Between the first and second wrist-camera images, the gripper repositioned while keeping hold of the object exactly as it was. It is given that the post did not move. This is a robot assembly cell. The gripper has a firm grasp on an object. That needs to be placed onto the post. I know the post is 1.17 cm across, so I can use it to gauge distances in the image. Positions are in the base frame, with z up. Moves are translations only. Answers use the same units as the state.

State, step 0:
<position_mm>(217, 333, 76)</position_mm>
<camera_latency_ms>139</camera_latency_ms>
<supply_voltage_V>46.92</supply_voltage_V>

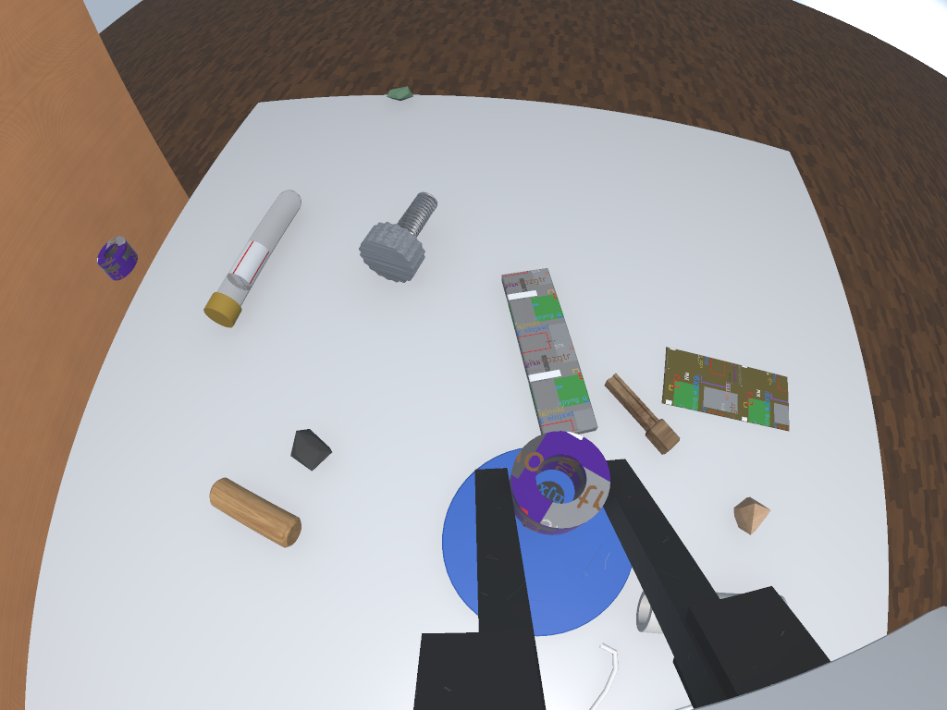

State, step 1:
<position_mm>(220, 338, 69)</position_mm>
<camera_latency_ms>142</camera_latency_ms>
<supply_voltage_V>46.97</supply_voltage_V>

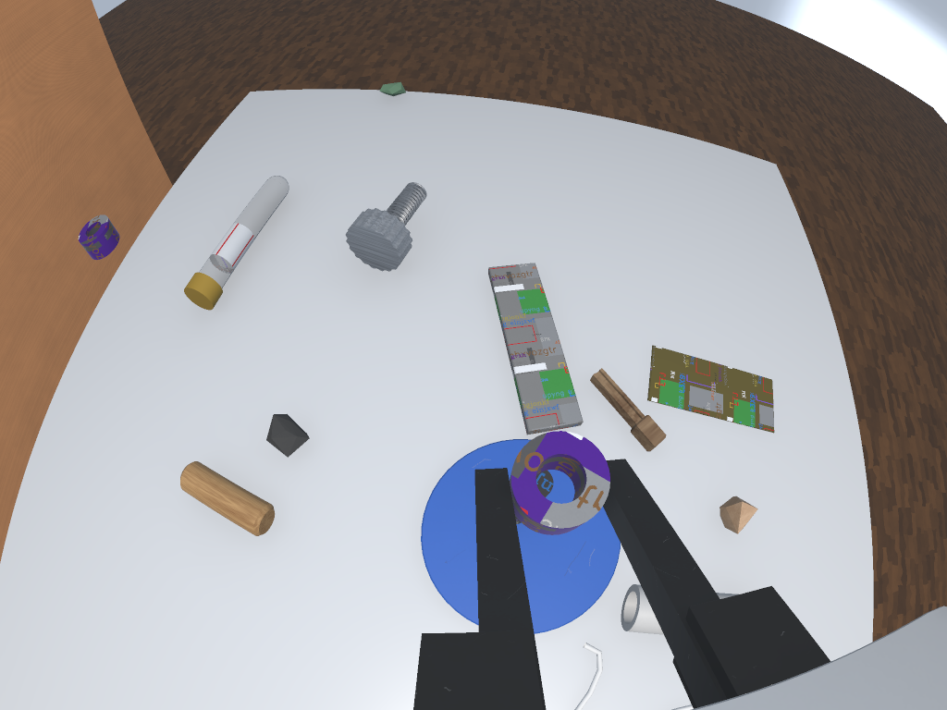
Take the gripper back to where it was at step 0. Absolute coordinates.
(217, 333, 76)

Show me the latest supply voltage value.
46.97 V
